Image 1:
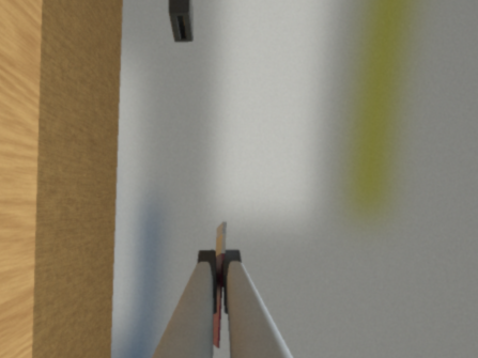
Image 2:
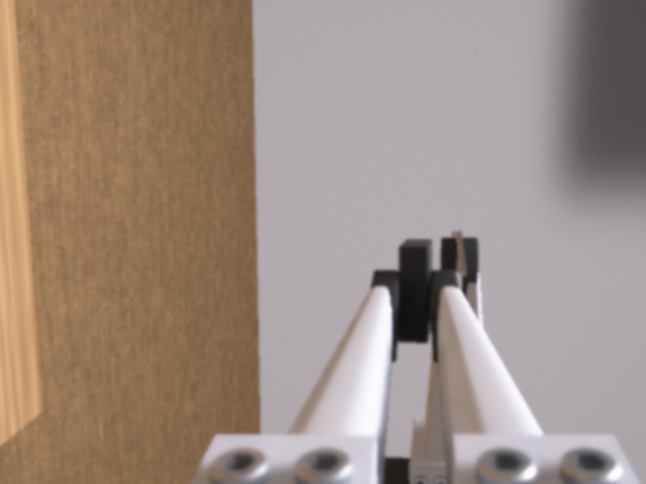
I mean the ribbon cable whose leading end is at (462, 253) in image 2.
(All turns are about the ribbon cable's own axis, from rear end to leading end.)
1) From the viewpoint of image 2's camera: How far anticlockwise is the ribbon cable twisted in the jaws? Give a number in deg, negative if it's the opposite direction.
7
